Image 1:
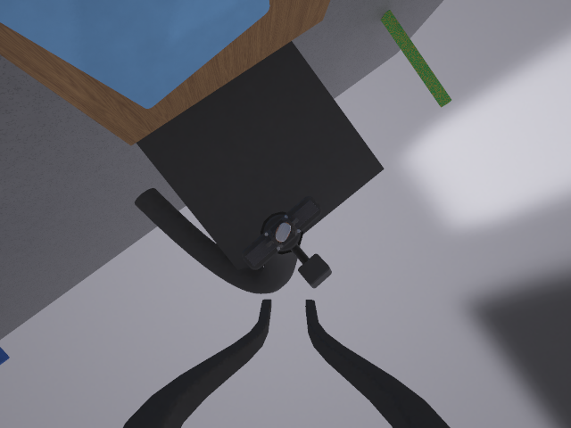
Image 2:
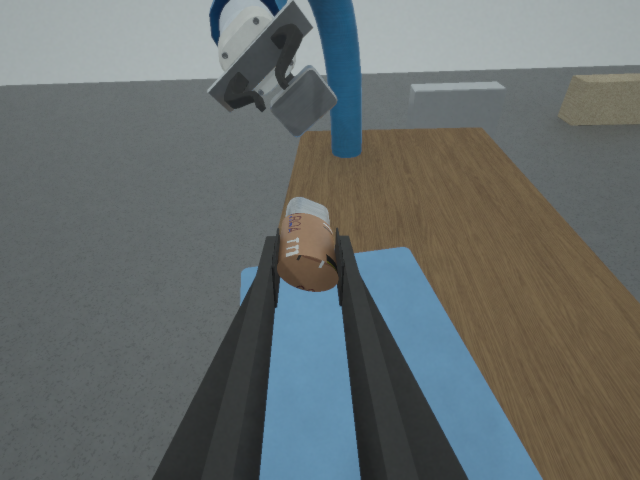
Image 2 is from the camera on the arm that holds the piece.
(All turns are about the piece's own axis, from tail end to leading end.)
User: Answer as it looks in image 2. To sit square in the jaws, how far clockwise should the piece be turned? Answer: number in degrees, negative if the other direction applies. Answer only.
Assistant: -24
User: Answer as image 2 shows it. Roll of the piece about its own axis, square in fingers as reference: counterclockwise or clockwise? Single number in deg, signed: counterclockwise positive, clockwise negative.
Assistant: -24
